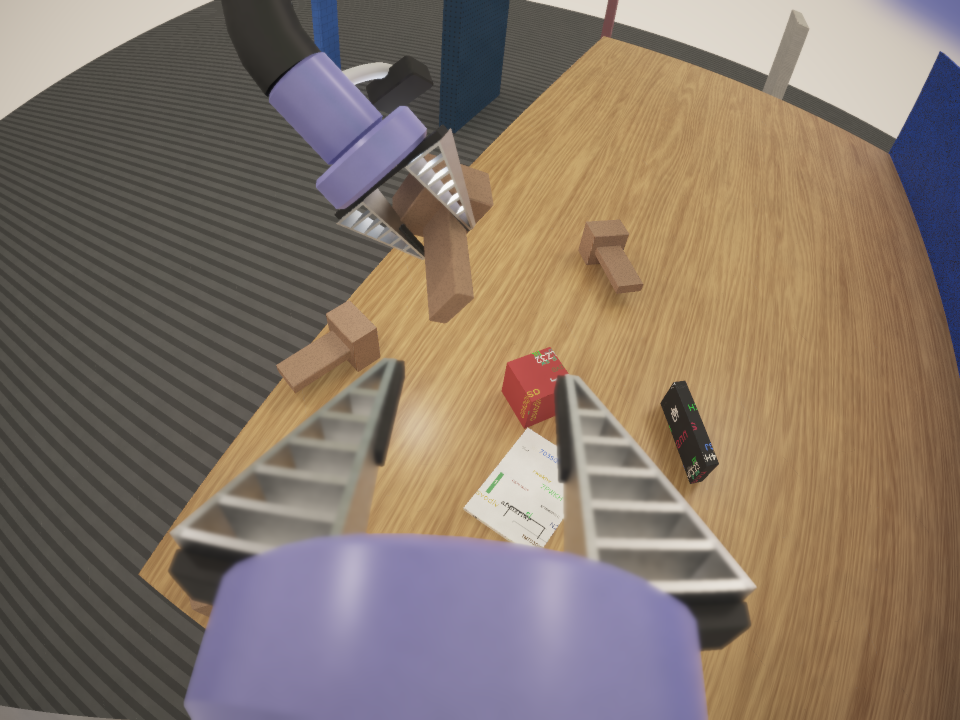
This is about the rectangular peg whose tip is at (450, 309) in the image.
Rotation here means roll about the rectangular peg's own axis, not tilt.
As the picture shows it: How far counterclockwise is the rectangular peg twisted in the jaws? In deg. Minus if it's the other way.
16
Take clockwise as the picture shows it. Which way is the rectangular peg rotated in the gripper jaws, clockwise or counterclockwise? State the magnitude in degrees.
16° counterclockwise
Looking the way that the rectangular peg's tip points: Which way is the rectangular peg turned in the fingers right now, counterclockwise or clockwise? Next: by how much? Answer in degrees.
16° clockwise
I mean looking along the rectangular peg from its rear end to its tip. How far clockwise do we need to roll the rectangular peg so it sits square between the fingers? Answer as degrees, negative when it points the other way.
-16
